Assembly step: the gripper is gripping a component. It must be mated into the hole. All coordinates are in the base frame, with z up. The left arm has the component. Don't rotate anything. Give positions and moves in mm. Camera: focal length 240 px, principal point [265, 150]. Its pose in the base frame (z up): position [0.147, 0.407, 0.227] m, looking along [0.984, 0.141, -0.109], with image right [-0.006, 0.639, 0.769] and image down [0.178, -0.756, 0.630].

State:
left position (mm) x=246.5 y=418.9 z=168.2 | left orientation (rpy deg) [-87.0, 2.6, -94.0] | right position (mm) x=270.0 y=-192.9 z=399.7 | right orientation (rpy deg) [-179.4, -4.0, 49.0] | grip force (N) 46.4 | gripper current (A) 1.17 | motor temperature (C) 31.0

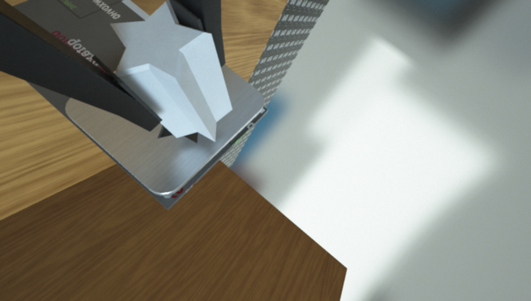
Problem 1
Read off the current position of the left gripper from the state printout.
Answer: x=246.5 y=418.9 z=168.2

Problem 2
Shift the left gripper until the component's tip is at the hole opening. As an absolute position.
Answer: x=257.3 y=410.9 z=155.6

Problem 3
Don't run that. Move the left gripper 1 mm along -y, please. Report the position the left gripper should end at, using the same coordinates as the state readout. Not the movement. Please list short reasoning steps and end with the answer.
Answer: Now at x=246.5 y=418.9 z=168.2
Move by x=0.0 y=-1.0 z=0.0
x: 246.5 + 0.0 = 246.5
y: 418.9 - 1.0 = 417.9
z: 168.2 + 0.0 = 168.2
Answer: x=246.5 y=417.9 z=168.2
